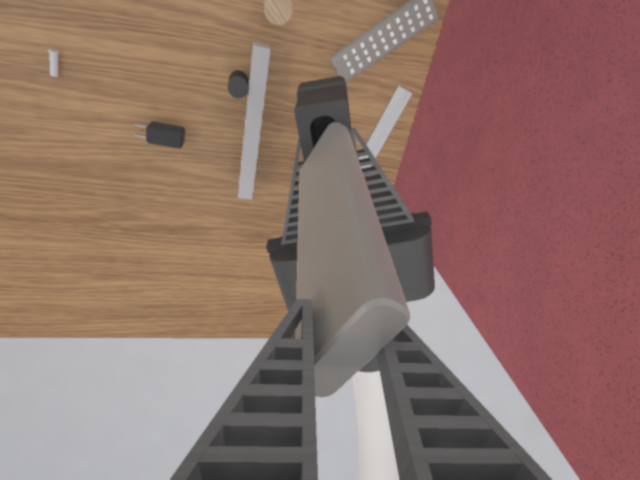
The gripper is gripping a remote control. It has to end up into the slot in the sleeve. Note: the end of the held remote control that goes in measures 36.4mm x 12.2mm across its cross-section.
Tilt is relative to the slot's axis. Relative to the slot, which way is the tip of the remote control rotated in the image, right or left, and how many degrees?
Left, 3 degrees

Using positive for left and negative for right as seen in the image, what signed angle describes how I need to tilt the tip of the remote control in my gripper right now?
-3°

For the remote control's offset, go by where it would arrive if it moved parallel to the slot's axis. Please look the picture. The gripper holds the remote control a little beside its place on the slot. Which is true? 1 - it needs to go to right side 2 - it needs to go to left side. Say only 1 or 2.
1

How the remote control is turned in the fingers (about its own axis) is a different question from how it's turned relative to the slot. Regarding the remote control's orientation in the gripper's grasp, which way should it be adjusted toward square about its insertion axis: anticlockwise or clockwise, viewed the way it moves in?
Anticlockwise

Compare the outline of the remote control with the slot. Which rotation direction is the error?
Clockwise

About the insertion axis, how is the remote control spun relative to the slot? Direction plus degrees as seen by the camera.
CW 42°

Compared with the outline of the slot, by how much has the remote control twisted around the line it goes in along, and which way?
Clockwise, 42°.
